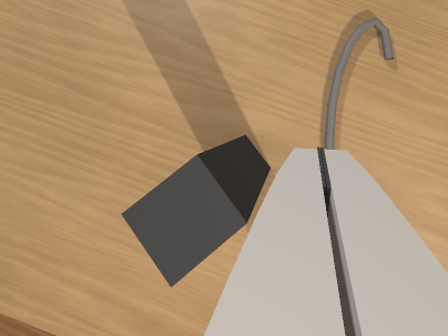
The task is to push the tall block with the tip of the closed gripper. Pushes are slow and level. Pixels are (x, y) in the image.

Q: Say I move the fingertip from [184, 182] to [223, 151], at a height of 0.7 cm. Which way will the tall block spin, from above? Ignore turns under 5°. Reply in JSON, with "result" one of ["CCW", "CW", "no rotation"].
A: {"result": "CW"}
